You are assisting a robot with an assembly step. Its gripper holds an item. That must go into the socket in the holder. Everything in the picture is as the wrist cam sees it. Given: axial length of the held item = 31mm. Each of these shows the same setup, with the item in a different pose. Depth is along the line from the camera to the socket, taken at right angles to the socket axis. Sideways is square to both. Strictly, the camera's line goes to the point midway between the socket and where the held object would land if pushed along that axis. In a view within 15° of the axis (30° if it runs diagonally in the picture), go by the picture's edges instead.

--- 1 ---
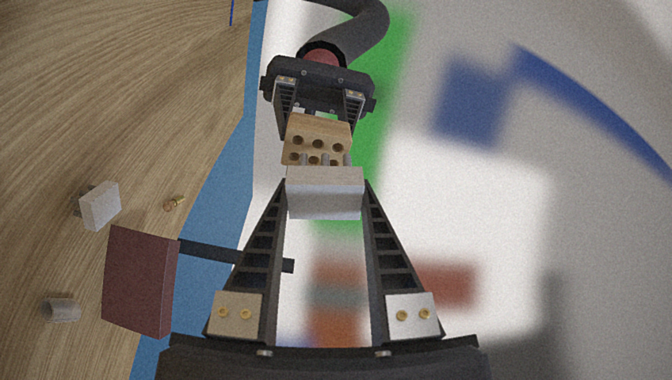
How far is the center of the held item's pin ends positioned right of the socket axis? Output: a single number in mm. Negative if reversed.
6
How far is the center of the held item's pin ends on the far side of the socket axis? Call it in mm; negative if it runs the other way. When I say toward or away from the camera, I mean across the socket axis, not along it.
1
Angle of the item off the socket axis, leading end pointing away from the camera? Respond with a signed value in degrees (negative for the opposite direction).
-3.3
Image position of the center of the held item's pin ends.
(325, 164)
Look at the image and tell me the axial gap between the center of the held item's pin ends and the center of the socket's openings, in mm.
10 mm

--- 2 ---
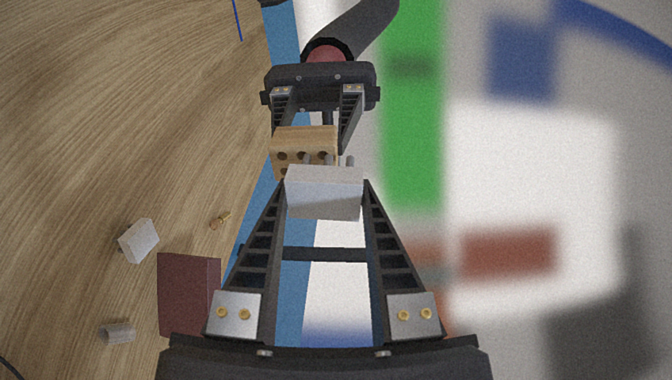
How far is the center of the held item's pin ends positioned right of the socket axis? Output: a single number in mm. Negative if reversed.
15
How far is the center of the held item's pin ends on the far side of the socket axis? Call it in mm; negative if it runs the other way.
-4
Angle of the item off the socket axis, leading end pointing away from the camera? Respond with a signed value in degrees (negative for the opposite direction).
2.9
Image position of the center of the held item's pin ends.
(328, 166)
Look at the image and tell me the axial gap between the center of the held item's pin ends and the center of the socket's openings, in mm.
3 mm

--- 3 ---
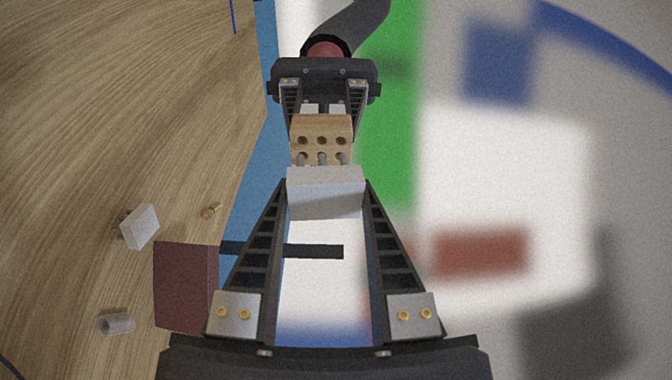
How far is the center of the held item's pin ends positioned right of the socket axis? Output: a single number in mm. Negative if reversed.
1
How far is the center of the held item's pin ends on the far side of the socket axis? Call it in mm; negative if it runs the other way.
-3
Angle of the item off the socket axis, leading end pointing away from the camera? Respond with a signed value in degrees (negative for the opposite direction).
1.3
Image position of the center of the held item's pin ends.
(321, 165)
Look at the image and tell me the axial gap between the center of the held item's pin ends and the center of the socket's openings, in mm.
20 mm

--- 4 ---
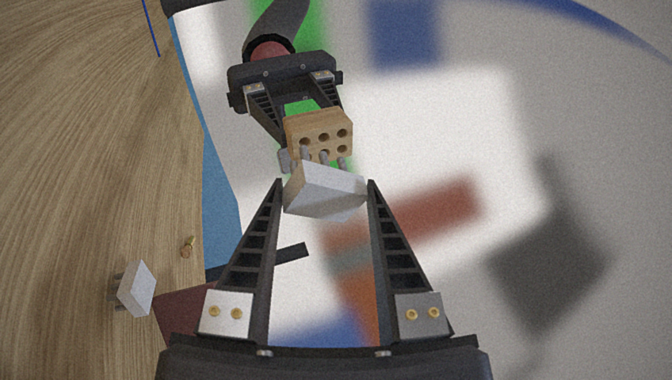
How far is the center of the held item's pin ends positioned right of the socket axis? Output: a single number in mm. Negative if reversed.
-8
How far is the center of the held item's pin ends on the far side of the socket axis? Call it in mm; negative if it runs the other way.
-5
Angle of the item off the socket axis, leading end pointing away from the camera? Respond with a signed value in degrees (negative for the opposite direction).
-3.2
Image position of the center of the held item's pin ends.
(317, 161)
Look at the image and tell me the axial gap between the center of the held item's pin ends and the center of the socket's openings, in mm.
14 mm

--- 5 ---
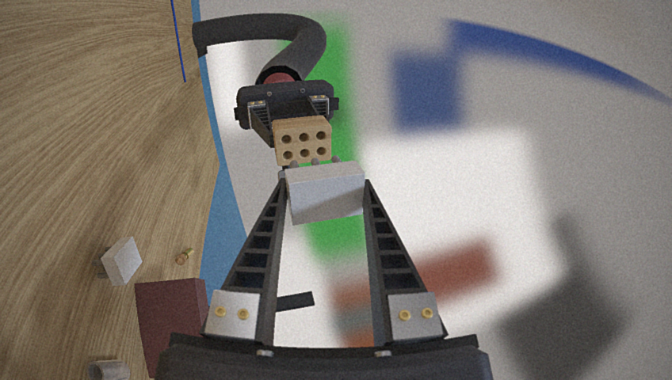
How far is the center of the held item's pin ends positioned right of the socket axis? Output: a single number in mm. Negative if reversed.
0
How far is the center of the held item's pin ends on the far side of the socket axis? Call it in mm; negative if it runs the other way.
0
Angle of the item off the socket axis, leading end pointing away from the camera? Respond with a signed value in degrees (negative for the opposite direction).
0.2
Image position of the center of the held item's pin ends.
(315, 170)
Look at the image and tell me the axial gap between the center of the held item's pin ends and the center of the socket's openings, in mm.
36 mm

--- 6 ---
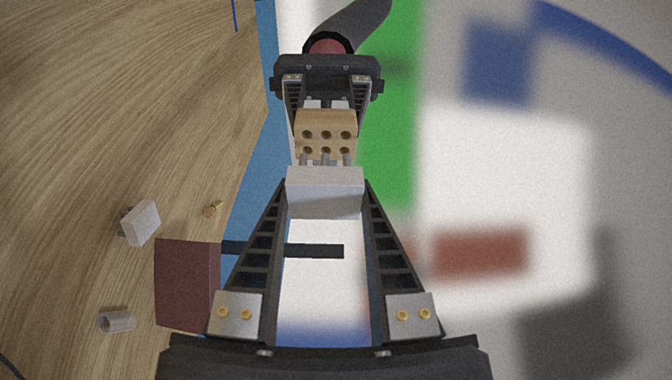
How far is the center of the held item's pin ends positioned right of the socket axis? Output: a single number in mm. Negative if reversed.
0
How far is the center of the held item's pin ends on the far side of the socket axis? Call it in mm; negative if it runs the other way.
0
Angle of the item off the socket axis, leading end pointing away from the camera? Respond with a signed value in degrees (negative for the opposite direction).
0.0
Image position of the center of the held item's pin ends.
(325, 164)
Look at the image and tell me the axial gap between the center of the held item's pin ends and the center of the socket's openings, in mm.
21 mm

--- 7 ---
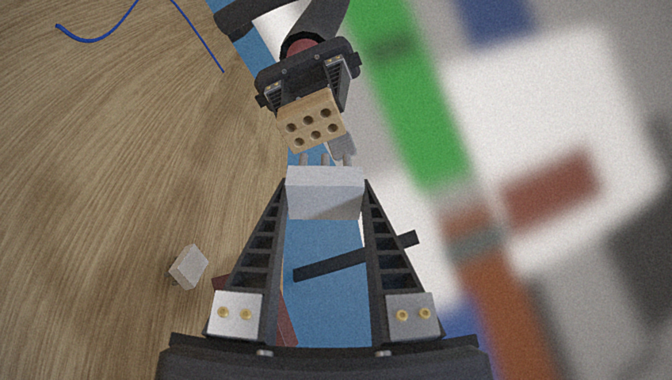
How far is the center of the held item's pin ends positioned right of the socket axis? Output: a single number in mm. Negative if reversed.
5
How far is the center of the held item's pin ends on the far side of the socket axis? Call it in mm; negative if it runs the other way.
8
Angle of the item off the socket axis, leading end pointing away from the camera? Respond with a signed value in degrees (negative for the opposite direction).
-1.9
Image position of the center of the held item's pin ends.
(325, 164)
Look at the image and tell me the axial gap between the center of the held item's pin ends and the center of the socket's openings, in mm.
30 mm

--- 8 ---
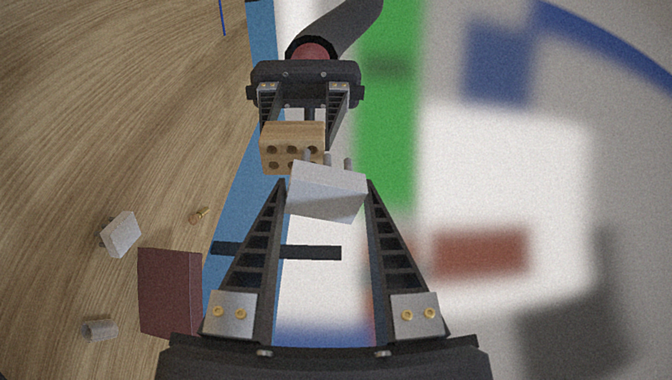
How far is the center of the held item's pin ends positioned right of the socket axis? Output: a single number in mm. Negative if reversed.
19
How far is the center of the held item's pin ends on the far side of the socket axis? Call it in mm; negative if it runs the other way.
-5
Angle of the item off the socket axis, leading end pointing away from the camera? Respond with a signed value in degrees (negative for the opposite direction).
0.0
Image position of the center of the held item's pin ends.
(324, 164)
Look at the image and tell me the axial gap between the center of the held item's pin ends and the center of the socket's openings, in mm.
9 mm
